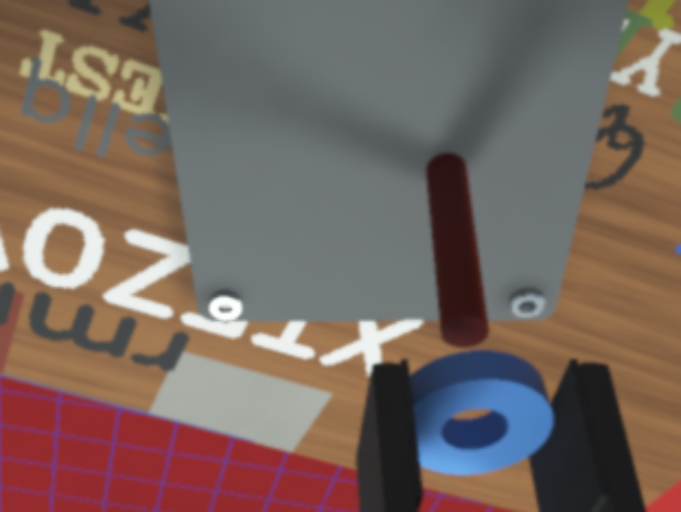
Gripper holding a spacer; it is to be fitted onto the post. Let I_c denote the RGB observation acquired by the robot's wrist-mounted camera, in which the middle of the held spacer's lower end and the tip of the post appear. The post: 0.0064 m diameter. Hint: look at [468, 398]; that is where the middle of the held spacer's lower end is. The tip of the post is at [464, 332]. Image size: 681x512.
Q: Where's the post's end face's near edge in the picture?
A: [463, 316]
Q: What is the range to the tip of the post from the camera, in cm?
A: 13.4 cm
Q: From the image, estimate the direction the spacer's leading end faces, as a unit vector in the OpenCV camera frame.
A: [0.00, -0.74, 0.67]
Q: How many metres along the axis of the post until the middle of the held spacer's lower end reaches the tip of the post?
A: 0.010 m
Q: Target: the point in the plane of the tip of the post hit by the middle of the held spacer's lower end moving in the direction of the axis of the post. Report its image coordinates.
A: [462, 343]
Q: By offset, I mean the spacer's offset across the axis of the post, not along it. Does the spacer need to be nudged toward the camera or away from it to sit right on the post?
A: Toward it
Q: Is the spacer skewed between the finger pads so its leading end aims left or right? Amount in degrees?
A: 0 degrees
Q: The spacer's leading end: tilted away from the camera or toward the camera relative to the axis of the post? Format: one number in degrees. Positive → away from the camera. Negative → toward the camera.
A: 1
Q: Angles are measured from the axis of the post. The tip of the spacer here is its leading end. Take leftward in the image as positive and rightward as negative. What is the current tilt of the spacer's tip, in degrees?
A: 4°
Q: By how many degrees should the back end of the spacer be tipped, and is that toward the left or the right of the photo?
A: 4°, toward the left.
